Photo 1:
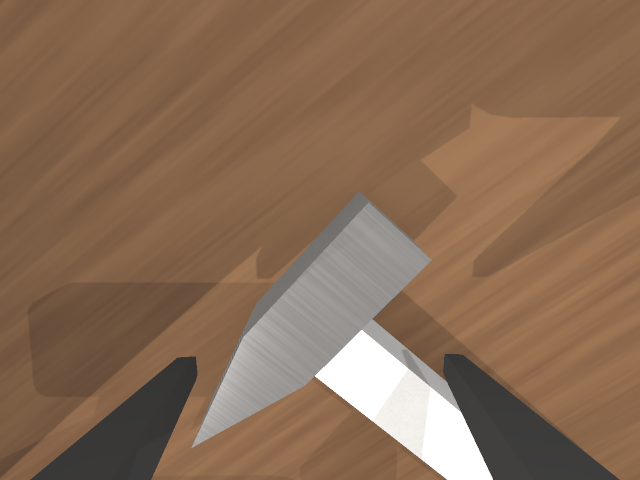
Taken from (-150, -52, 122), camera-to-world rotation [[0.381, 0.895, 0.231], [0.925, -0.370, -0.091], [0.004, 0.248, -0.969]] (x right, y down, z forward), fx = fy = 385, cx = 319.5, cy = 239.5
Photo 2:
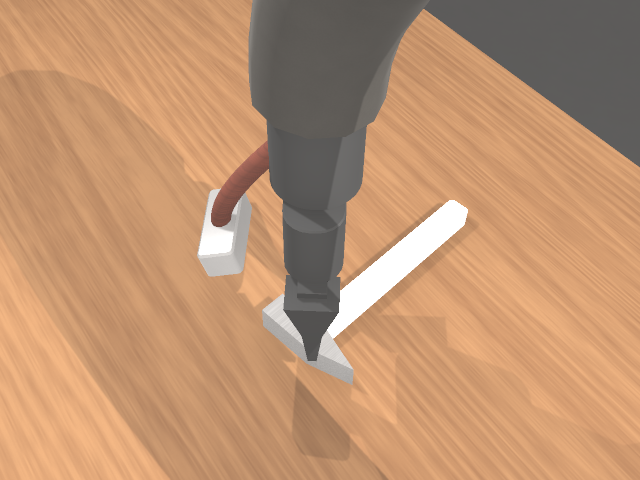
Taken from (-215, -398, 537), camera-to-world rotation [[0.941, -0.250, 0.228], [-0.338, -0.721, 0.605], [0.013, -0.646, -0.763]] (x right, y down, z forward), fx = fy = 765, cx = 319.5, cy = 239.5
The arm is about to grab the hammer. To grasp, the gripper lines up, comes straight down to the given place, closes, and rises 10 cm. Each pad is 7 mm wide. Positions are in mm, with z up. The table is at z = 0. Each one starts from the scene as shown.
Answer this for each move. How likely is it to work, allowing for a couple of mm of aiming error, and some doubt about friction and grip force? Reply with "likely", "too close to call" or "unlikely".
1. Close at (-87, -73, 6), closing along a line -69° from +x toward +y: likely
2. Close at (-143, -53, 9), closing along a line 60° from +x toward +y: unlikely
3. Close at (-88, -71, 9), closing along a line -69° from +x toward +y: likely
